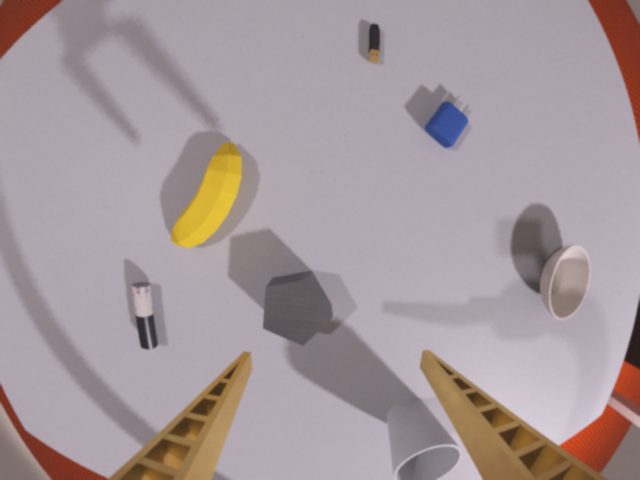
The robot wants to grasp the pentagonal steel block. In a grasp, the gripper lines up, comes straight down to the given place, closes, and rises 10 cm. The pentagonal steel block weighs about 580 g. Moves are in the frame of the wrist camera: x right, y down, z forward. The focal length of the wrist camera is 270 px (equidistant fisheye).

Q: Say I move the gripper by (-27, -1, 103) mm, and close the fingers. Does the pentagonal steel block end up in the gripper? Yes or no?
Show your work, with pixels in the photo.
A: Open fingertips: (249, 306) and (348, 309)
Their height above the table: 19 mm
Way in: clear.
The fingers overlap it by 13 mm from their tips.
Width at the pads: 56 mm
Once gripped, the pads press on it head-on.
Weight: about 580 g
Center of mass: (296, 306), 3 mm horizontally from the middle of where it's gripped
The pads can hold that.
Answer: Yes
